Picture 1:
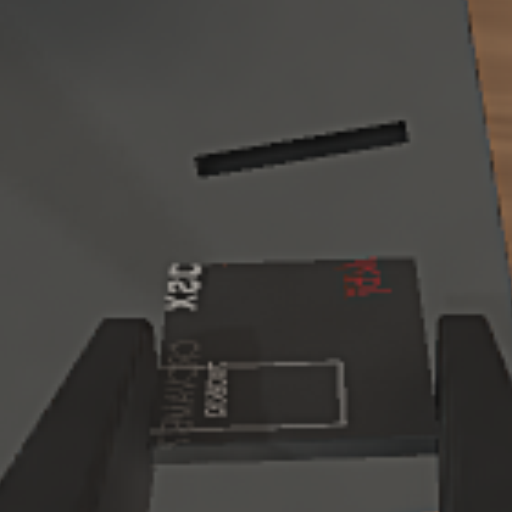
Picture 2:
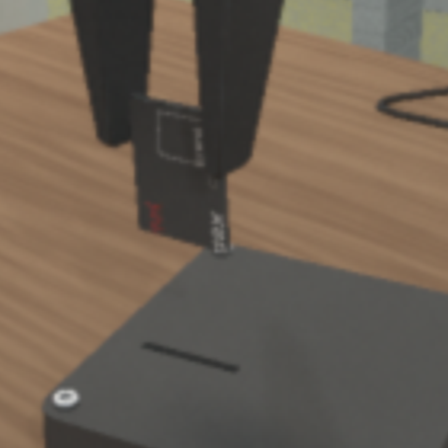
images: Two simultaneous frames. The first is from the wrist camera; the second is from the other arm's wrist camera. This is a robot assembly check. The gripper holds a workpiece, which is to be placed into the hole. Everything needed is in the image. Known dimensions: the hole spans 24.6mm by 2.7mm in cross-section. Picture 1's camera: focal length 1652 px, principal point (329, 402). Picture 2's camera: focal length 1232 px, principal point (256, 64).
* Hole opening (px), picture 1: (300, 149)
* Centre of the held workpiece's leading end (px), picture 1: (293, 269)
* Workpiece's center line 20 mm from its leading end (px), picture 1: (294, 375)
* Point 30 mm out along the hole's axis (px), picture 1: (285, 276)
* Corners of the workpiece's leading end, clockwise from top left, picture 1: (171, 264), (414, 256), (414, 275), (173, 283)
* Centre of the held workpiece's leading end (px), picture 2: (183, 240)
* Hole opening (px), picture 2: (189, 357)
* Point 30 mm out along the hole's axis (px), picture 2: (188, 239)
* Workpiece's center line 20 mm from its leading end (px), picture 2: (178, 155)
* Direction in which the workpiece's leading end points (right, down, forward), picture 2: [0.04, 0.95, 0.31]
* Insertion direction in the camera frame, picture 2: [-0.01, 0.94, 0.33]
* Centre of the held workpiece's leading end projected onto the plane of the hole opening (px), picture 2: (185, 357)
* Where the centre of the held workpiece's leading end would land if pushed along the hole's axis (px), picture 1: (307, 144)
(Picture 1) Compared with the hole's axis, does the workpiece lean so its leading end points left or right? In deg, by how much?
3° left
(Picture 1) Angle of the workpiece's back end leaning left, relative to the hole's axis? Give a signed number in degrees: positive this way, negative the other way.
-3
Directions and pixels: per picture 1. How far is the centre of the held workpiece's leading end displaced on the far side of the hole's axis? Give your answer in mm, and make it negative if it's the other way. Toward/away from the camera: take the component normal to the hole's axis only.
-0.7
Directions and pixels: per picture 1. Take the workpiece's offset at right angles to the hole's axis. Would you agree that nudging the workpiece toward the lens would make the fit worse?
Yes
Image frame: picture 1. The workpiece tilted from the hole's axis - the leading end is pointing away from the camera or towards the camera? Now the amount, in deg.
1° away
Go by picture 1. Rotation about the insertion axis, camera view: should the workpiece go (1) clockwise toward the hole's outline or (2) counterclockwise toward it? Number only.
2
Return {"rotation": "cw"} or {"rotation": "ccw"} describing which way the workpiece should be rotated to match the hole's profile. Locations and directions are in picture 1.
{"rotation": "ccw"}
